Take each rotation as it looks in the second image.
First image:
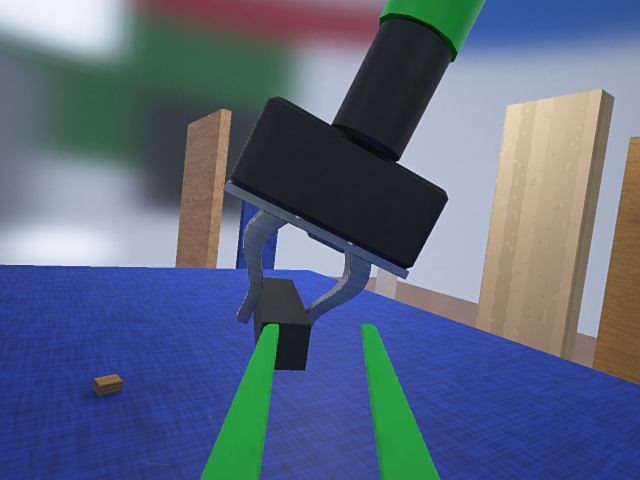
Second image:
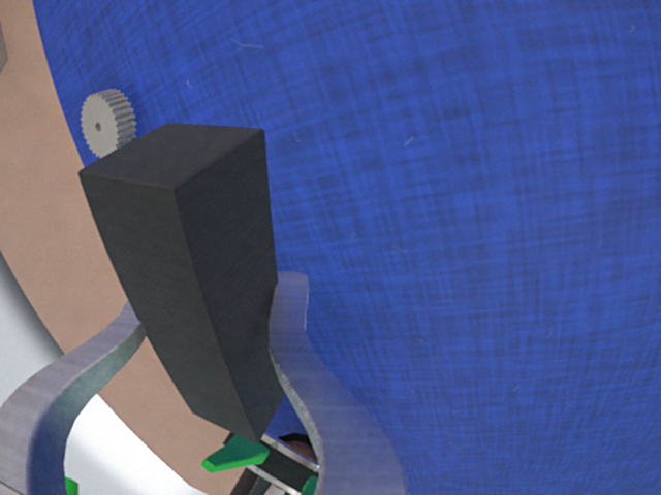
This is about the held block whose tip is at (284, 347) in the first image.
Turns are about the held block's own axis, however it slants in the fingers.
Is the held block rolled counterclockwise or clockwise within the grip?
clockwise
